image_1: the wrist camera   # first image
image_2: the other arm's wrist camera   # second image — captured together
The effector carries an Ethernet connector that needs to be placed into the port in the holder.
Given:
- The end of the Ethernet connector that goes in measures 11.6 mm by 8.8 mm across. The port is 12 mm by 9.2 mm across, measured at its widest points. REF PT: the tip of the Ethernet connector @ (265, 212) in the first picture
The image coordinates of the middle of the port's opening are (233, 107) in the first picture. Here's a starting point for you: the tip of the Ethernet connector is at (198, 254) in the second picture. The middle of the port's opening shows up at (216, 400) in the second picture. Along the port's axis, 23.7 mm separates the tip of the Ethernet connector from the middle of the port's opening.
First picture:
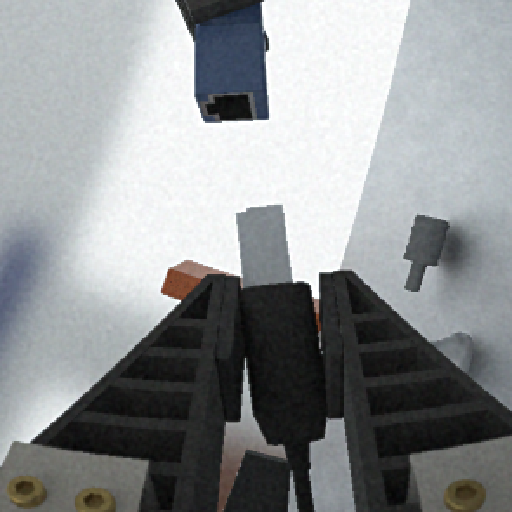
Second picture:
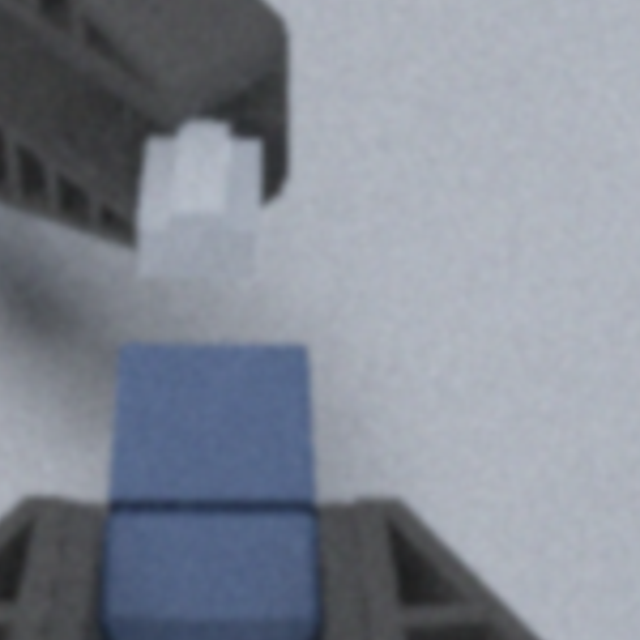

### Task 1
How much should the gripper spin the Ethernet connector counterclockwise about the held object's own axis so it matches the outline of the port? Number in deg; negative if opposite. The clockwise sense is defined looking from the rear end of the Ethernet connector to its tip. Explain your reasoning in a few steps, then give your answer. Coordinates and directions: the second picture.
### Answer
Across its tip, its midline runs from (138, 252) to (258, 255)
Matched to the port, that would run from (138, 252) to (258, 255)
So it's rolled about 0°
Answer: 0
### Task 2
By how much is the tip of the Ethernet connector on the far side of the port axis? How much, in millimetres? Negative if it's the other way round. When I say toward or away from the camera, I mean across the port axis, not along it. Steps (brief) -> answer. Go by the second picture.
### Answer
The second picture: tip at (198, 254), port at (216, 400)
The first picture: tip at (265, 212), port at (233, 107)
Let g be the gap along the axis, d the offset away from the second picture's camera, and s the offset to the right in the second picture
s ≈ -1.9 mm
In the second picture it looks 14.5 mm out along the axis: 0.76 g - 0.65 d - 0.01 s = 14.5
In the first picture it looks 5.3 mm across the axis (right is positive): 0.99 d + 0.12 s = 5.3
Solving: g = 23.8 mm, d = 5.6 mm
Answer: 5.6
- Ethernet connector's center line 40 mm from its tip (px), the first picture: (293, 419)
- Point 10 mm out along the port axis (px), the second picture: (217, 316)
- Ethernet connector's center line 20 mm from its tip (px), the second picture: (207, 134)
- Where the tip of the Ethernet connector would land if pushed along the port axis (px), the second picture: (192, 440)
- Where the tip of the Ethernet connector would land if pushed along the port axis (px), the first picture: (259, 101)
